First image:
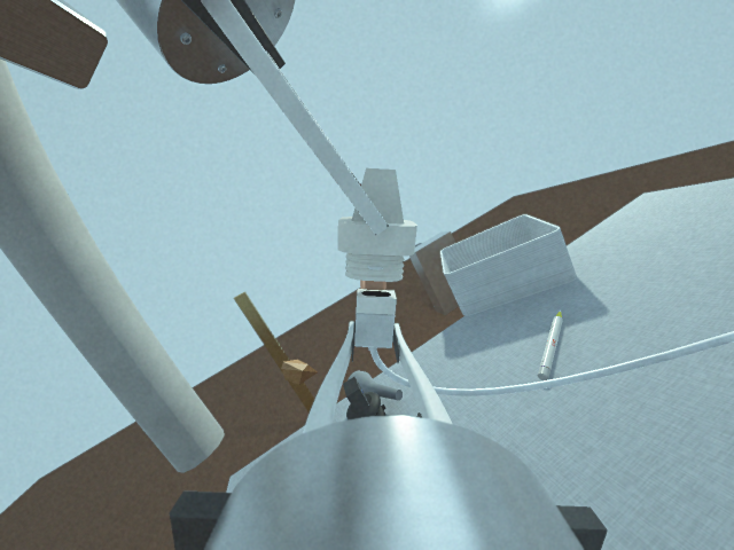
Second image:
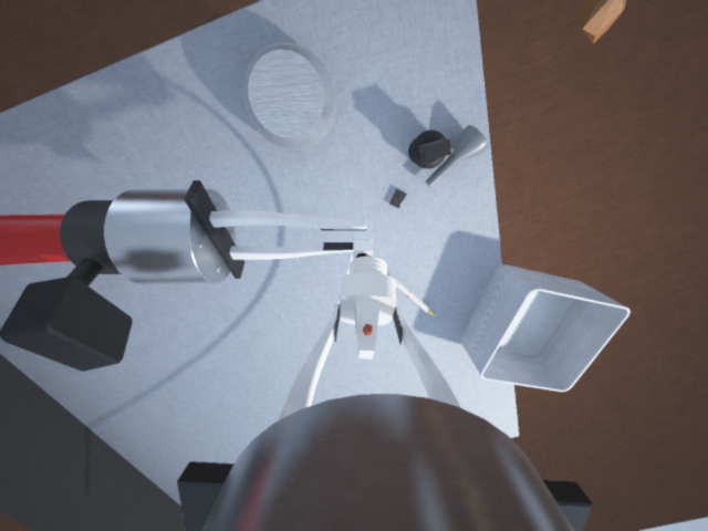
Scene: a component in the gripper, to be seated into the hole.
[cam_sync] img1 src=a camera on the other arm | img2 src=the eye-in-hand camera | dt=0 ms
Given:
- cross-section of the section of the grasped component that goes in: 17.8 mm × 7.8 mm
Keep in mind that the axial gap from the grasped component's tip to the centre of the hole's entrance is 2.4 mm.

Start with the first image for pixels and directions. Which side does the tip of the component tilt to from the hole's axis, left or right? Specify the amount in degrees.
0 degrees

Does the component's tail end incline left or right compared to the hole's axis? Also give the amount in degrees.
0 degrees

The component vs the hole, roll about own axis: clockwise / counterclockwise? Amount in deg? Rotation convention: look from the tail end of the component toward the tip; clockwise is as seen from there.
0 degrees

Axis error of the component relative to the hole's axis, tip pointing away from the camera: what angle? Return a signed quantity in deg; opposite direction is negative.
0

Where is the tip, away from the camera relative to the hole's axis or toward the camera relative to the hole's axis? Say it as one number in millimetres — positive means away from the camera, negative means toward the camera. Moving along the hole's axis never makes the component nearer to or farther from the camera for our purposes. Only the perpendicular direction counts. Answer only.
4.2

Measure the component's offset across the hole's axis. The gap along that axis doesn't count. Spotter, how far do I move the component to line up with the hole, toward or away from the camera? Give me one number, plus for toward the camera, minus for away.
+4.2 mm
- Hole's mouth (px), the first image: (376, 293)
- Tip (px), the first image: (373, 288)
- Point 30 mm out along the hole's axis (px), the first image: (379, 249)
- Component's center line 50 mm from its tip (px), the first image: (377, 213)
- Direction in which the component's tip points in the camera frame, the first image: [-0.05, 0.95, 0.30]
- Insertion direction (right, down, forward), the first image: [-0.05, 0.95, 0.30]
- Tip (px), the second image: (367, 261)
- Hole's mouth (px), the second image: (362, 260)
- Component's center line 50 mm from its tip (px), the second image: (366, 317)
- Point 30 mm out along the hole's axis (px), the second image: (361, 291)
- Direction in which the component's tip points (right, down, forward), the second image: [0.04, -0.82, 0.58]
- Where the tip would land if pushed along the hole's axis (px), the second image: (367, 259)
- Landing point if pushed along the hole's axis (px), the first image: (372, 291)

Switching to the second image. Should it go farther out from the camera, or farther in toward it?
Farther out from the camera, 2.1 mm.

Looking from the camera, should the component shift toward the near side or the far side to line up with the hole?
Far side
